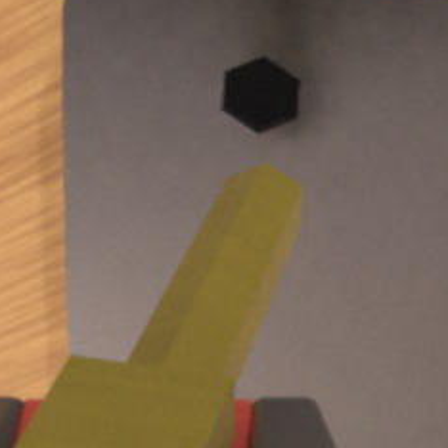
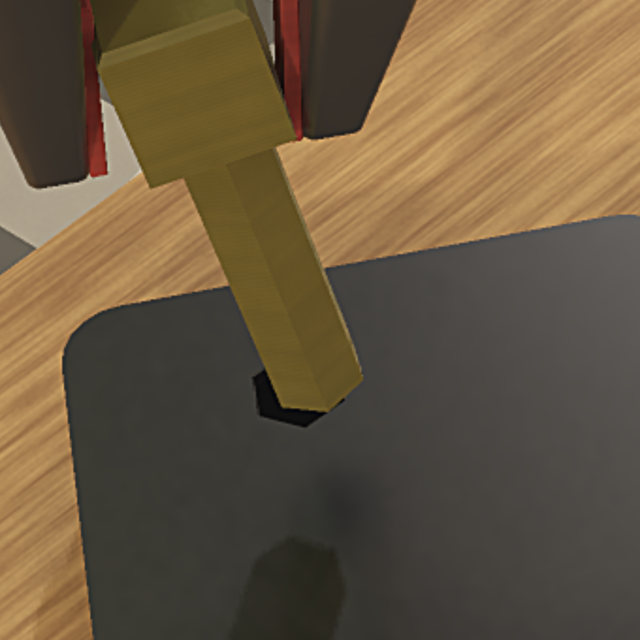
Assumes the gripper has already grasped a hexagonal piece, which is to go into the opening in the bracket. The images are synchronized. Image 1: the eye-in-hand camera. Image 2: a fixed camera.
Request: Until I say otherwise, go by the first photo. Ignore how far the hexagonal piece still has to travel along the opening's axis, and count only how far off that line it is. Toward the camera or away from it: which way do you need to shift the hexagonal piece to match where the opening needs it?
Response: Toward

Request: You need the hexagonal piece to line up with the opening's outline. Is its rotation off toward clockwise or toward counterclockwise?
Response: It's off toward counterclockwise.

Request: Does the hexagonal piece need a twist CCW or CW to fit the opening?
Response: It needs a 5° twist CW.

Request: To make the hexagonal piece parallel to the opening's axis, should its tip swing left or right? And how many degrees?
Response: left, 7 degrees

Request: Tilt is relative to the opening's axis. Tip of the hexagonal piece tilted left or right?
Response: Right
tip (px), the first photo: [264, 200]
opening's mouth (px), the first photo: [260, 96]
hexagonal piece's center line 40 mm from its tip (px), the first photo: [177, 384]
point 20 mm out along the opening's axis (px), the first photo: [242, 165]
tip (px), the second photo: [317, 374]
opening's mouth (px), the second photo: [298, 387]
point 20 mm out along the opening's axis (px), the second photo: [277, 284]
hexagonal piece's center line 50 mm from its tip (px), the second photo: [202, 95]
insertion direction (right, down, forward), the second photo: [0.10, 0.62, 0.78]
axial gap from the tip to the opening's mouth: 13 mm
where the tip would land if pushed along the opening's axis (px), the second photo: [330, 441]
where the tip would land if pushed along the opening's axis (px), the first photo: [274, 154]

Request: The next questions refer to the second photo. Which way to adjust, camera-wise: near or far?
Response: Far.

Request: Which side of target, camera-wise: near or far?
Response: Near.

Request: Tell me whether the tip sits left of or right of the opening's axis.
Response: right

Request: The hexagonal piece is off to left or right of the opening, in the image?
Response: Right
